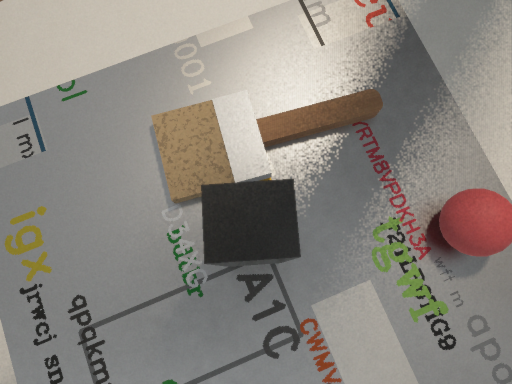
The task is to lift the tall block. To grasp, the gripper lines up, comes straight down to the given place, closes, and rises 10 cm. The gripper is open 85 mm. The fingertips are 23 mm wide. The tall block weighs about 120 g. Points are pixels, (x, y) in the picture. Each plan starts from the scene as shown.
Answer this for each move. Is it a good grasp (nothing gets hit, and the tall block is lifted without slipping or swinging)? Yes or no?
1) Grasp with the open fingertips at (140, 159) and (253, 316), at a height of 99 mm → No
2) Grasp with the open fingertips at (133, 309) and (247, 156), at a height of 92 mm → No
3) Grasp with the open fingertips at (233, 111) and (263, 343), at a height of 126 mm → No
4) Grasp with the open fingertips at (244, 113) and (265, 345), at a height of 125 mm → No
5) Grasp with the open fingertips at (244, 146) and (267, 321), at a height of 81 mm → Yes
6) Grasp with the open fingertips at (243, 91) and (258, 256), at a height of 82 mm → No
